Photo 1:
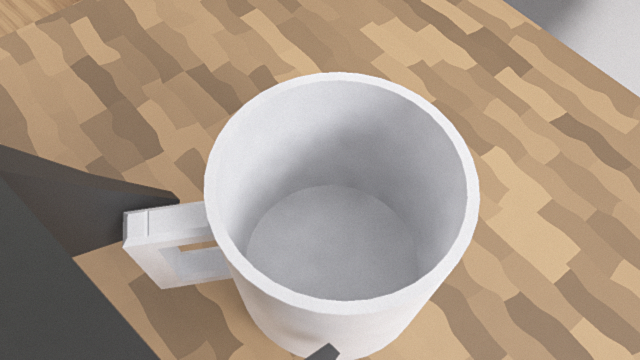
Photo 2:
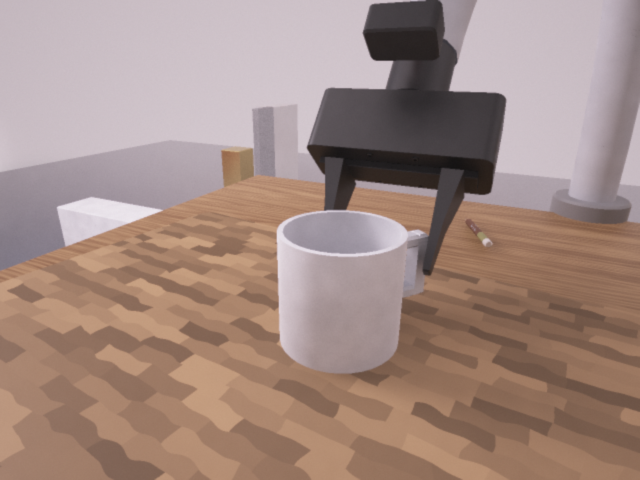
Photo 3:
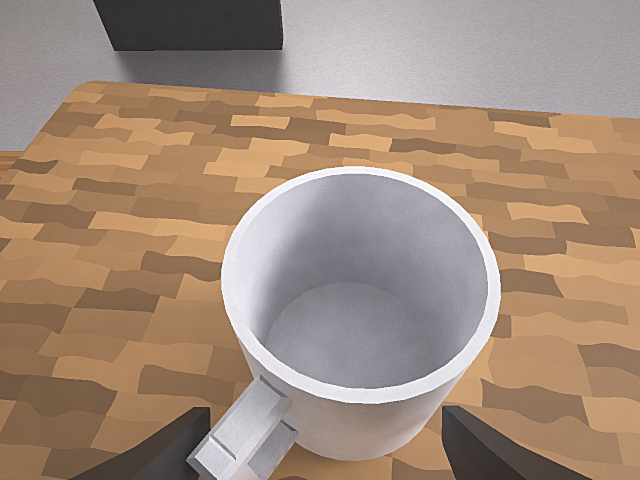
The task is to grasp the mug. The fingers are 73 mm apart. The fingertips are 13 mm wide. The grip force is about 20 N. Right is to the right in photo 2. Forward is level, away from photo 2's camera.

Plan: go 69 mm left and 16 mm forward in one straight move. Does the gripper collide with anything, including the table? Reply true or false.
true
